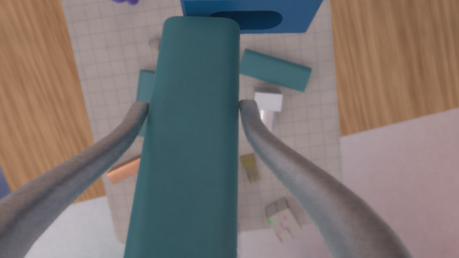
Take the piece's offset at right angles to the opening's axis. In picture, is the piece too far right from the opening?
No

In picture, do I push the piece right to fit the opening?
Yes

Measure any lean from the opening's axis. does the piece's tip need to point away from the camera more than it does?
no

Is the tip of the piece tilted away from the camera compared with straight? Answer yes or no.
yes

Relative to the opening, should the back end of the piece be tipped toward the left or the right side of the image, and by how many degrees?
Toward the right side, 3 degrees

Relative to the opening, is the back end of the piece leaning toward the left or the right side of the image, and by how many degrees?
Toward the left side, 3 degrees
